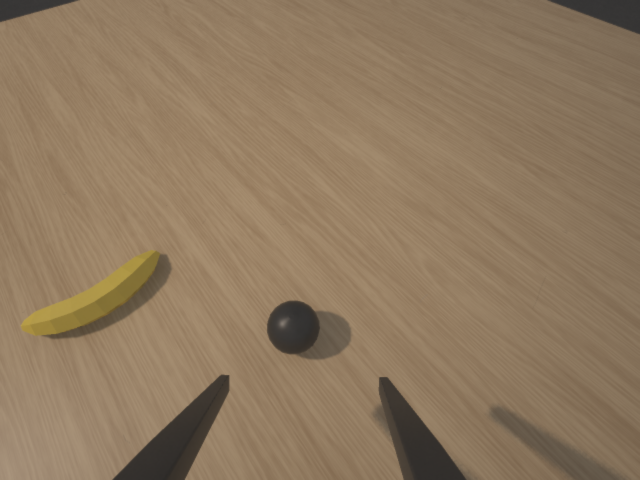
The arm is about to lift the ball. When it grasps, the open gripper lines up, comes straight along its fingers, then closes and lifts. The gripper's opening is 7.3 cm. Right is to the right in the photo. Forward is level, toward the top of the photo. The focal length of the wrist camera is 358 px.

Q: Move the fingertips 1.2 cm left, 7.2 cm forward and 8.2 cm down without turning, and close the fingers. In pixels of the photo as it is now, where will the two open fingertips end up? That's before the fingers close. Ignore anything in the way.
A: (249, 312) and (341, 313)

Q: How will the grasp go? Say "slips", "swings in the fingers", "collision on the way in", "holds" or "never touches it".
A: holds

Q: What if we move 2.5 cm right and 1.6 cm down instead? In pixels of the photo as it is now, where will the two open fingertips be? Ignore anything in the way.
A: (283, 389) and (422, 391)

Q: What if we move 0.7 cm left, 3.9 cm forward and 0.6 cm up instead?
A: (224, 304) and (360, 305)
